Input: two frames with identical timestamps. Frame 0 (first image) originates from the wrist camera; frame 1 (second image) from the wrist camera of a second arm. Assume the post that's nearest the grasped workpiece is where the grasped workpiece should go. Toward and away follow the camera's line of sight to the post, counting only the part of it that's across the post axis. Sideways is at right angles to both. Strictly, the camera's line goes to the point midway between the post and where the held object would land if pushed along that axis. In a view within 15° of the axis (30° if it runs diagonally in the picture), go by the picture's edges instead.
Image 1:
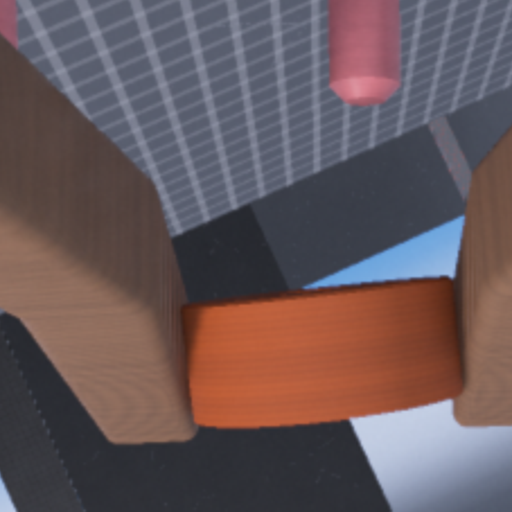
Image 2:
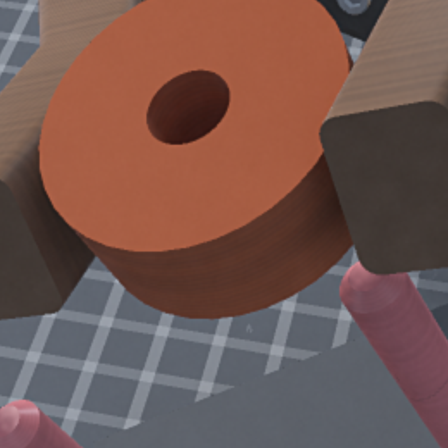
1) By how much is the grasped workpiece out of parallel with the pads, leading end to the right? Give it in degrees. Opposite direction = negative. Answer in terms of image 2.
-4
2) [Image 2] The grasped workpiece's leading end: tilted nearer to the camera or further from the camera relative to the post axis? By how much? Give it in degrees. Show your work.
If it were straight, the grasped workpiece would be seen about 48° from end-on
It's seen about 41° from end-on
Its tail end leans 48 - 41 = 7° nearer to the camera, so its leading end points further from the camera
So: Further, 7°
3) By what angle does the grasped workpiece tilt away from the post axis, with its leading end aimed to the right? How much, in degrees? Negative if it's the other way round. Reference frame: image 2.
-2
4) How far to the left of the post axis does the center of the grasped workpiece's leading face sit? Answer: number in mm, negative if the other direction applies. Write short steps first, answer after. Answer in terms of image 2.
Leading end at (238, 184), post at (366, 274)
Gap along the axis ≈ 16.5 mm
Pushed straight on, it lands at (316, 296)
Its miss has a component of 53.8 px to the left
Scale that way ≈ 11.14 px/mm
Offset = 53.8 / 11.14 = 4.8 mm
So: 4.8
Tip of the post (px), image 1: (365, 101)
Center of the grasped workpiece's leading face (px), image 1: (315, 290)
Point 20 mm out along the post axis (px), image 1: (368, 326)
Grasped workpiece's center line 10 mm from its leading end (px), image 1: (328, 398)
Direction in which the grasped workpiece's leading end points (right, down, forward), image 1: [-0.11, -0.98, -0.17]
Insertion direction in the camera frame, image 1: [-0.02, -1.00, -0.08]
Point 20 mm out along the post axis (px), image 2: (276, 132)
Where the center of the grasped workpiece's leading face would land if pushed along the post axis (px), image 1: (312, 105)
